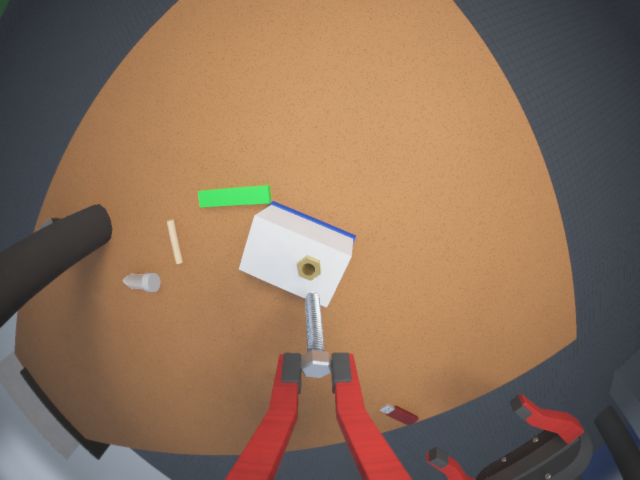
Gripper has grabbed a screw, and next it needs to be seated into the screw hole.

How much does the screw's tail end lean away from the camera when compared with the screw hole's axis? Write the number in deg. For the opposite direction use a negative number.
8
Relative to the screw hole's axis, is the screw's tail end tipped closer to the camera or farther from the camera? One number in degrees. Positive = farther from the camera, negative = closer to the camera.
8
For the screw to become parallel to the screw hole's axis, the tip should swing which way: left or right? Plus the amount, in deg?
15 degrees right
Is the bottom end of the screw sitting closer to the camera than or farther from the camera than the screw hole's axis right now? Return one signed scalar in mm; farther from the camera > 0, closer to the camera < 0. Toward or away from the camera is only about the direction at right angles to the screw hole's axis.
0.1
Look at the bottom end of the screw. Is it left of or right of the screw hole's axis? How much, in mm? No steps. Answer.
8.2 mm right
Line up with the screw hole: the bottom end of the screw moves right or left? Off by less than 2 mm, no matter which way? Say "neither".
Left
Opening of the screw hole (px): (308, 269)
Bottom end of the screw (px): (312, 296)
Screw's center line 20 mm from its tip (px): (313, 323)
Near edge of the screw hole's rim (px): (310, 263)
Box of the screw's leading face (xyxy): [305, 291, 319, 301]
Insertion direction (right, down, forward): [0.14, -0.31, 0.94]
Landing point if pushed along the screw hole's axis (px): (320, 274)
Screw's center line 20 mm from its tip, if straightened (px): (305, 317)
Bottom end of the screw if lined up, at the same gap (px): (298, 291)
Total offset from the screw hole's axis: 8.2 mm
